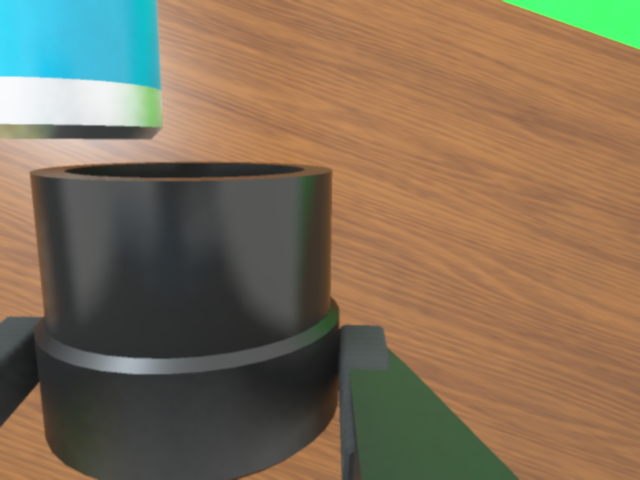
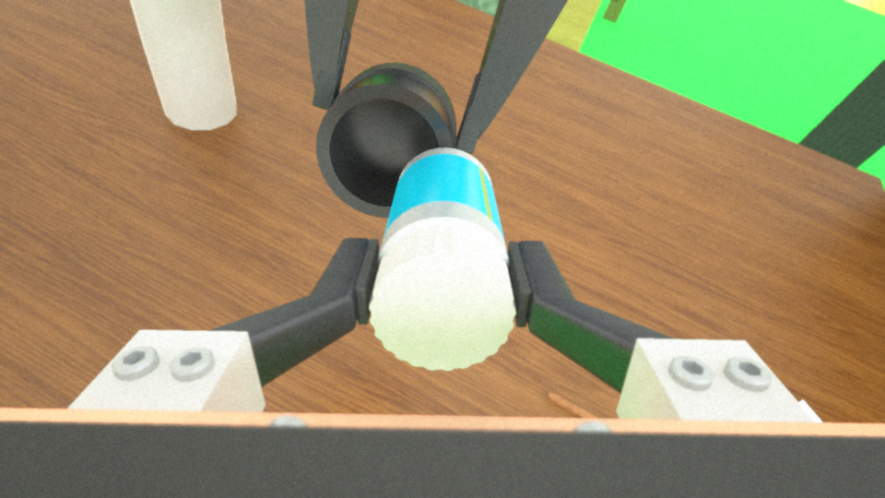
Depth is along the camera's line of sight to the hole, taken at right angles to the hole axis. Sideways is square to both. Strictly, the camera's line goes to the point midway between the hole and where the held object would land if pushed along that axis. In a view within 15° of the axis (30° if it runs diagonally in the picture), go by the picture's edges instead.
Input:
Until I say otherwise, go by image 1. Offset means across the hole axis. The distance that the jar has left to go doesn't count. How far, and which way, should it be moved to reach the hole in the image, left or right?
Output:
19 mm right

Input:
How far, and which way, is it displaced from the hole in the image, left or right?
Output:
19 mm left

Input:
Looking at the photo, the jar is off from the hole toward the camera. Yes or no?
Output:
No
